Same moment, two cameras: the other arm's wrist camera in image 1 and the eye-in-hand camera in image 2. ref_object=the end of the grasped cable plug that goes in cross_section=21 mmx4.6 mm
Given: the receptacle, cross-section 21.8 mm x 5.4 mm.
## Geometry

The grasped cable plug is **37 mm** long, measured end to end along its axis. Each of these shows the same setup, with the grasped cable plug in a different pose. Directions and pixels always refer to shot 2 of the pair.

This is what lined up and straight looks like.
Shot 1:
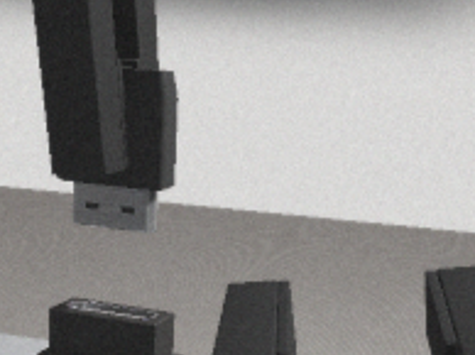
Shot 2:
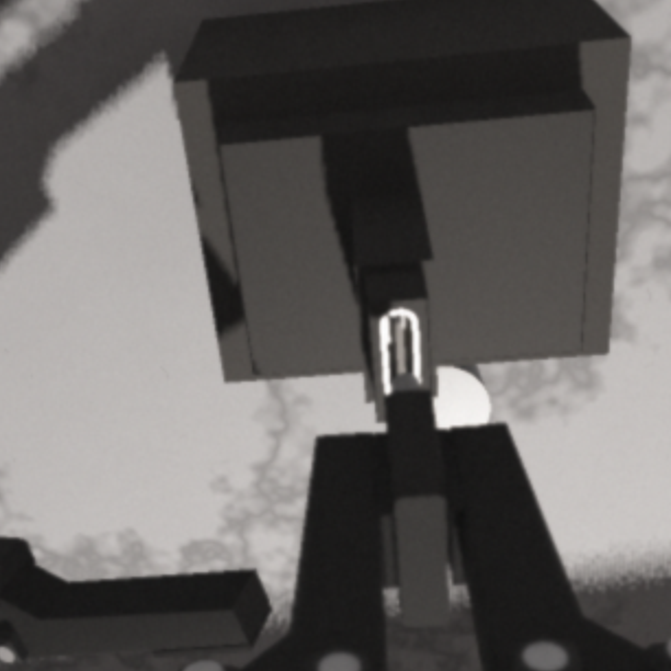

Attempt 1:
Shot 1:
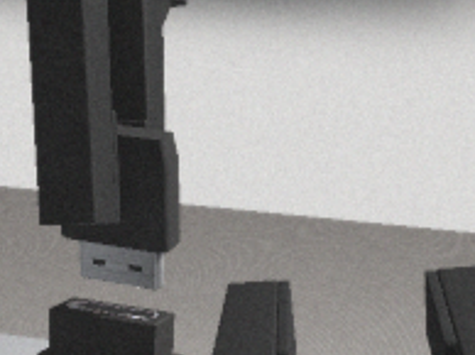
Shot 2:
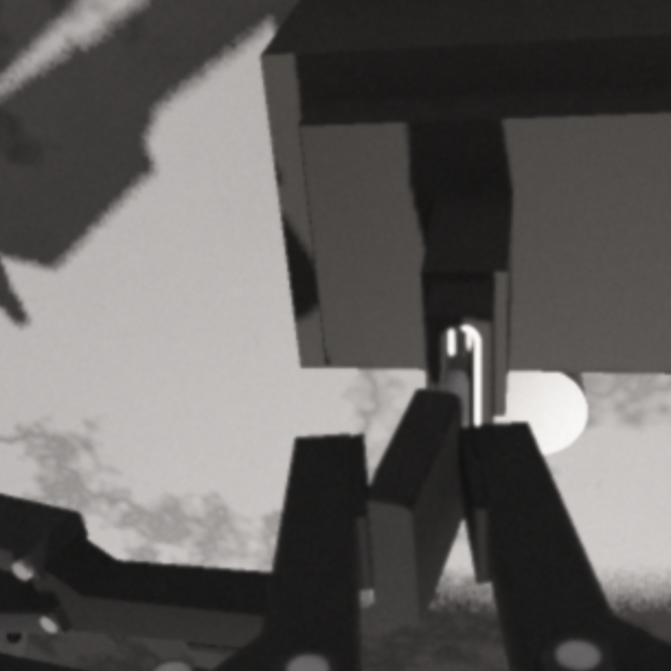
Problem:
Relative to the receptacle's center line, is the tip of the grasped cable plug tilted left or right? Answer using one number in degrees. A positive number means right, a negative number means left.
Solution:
11
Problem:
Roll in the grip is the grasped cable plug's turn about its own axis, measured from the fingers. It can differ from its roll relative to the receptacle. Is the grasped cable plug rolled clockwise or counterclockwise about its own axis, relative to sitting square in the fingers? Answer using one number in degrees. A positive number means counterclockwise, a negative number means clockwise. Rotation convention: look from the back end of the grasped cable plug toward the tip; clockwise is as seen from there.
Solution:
1
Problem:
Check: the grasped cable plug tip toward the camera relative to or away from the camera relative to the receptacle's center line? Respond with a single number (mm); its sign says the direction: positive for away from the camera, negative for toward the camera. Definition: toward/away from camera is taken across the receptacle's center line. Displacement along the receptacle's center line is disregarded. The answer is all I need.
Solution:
2.5

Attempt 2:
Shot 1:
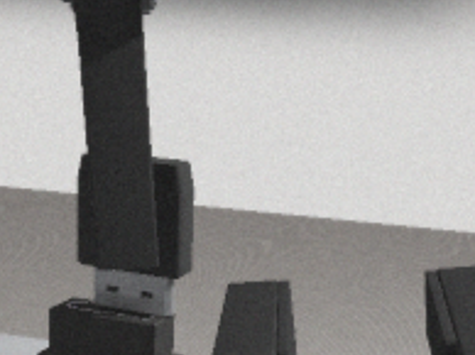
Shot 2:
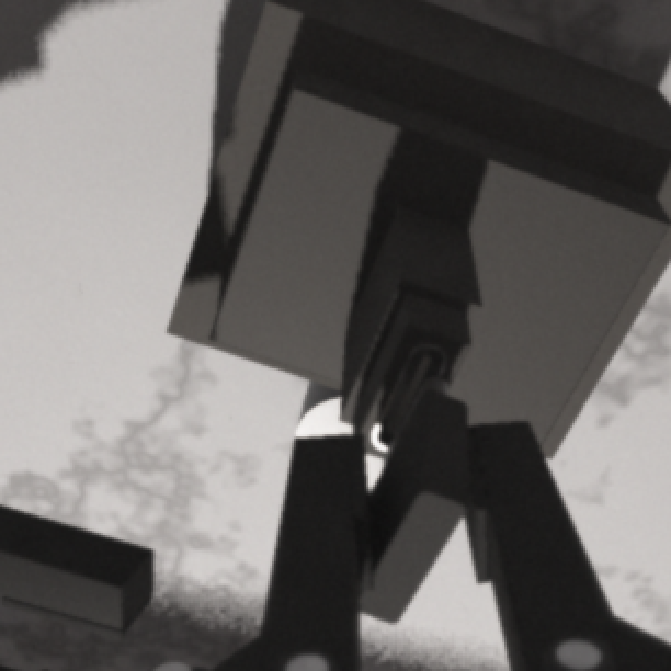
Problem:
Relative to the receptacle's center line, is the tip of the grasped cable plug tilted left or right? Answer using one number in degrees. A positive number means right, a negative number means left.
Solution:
3
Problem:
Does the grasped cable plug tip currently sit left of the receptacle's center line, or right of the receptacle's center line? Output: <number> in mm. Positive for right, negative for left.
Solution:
0.9
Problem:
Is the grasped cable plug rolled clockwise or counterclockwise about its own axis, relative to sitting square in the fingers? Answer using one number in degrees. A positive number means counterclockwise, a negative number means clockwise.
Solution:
-27
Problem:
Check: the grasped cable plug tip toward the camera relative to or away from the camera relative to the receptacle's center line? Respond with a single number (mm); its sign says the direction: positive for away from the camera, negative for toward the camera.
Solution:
5.1

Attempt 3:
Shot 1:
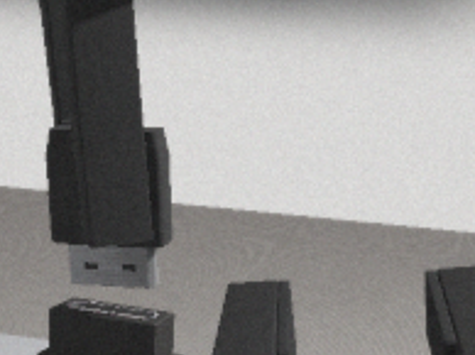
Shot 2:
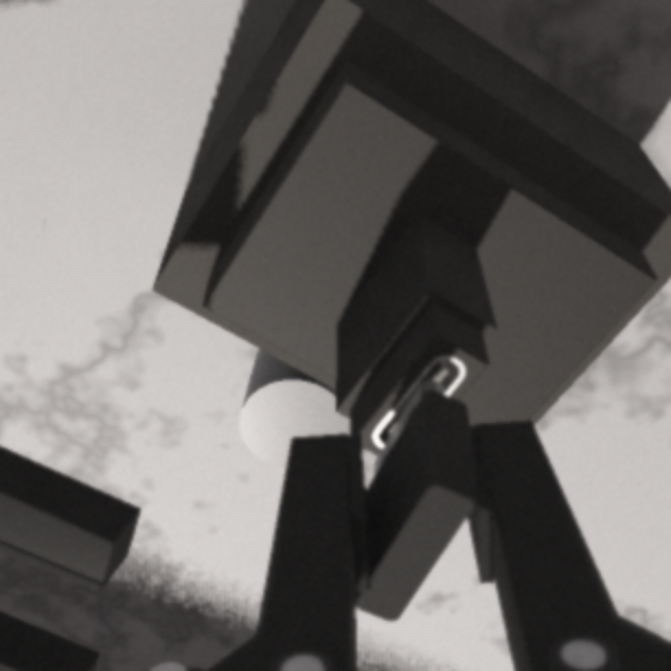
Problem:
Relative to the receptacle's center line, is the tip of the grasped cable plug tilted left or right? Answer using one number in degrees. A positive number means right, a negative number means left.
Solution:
2
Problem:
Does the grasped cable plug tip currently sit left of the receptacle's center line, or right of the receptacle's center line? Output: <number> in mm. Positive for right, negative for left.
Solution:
-2.1
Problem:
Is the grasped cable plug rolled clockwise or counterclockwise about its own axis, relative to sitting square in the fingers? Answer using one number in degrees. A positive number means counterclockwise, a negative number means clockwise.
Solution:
-30

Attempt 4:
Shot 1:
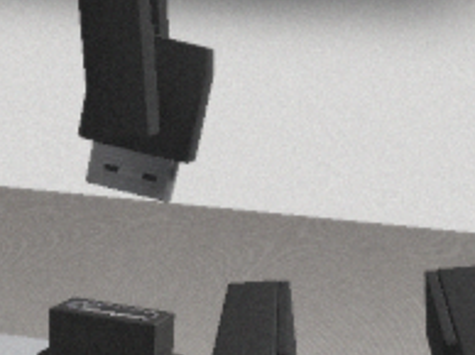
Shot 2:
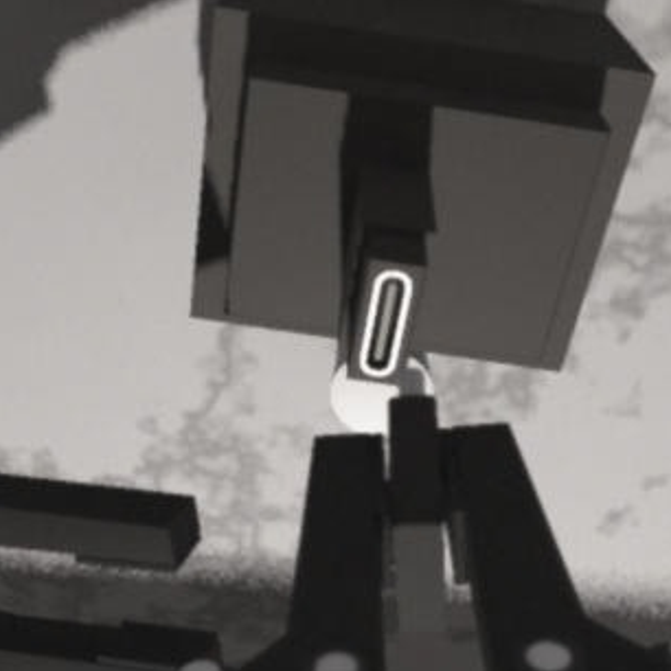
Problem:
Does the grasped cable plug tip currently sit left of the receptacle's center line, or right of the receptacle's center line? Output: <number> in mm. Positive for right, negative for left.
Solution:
4.5
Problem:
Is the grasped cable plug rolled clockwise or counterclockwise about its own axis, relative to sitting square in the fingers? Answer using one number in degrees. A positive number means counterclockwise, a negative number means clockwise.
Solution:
0
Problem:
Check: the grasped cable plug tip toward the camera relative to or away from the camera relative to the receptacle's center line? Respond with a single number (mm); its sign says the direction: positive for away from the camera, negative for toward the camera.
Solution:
2.1
